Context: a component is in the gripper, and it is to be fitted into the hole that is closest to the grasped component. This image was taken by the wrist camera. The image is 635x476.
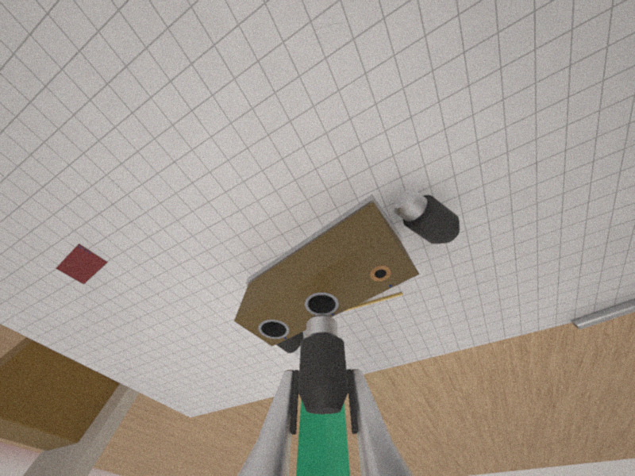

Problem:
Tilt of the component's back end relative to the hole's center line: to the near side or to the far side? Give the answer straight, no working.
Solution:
Far side
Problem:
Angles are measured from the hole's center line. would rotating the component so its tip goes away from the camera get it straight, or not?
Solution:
yes
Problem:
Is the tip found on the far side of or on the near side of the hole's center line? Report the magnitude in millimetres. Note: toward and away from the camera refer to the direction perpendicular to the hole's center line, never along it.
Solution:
Far side, 0.1 mm
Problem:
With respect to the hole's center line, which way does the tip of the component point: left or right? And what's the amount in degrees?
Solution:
Left, 1 deg
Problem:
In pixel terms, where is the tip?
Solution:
(321, 319)
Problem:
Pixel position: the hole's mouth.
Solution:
(321, 304)
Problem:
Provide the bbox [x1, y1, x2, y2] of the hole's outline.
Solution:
[307, 294, 335, 313]
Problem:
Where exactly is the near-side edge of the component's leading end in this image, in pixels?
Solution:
(321, 314)
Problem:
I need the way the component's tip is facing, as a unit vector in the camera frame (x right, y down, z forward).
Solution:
[0.00, -0.68, 0.73]
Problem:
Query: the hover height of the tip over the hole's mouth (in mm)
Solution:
11.0 mm
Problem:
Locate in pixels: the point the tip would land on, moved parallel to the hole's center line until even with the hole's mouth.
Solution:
(321, 304)
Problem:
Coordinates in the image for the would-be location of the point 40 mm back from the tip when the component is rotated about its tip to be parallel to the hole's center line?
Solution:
(322, 396)
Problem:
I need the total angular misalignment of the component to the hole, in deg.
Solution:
11 deg
